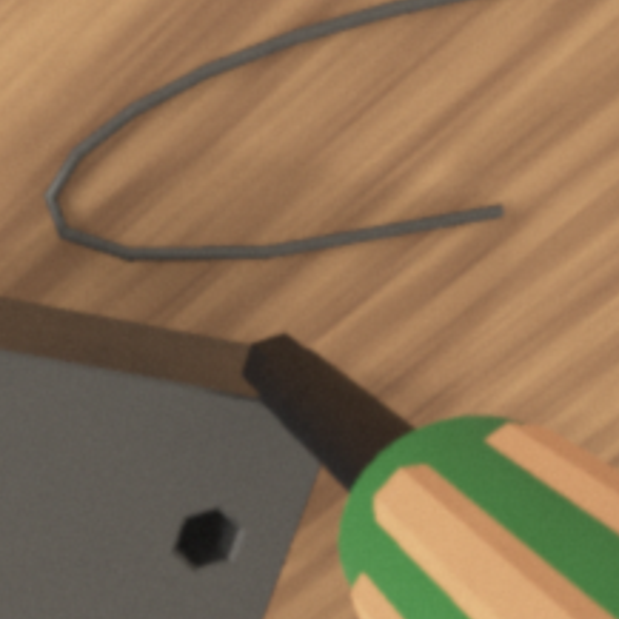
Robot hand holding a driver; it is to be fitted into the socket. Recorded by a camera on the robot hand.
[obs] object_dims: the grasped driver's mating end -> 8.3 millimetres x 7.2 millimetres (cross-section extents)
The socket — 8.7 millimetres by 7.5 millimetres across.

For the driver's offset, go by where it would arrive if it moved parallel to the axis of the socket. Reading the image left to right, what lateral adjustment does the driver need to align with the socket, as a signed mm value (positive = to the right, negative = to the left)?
-5 mm

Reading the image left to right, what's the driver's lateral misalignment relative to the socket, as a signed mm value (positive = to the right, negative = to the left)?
+5 mm

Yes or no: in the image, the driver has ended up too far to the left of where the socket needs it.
No

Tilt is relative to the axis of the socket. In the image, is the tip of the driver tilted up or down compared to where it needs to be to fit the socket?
down

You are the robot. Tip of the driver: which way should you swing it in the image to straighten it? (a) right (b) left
b

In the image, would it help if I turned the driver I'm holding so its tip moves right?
No

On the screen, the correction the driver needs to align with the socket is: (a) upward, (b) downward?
(b) downward
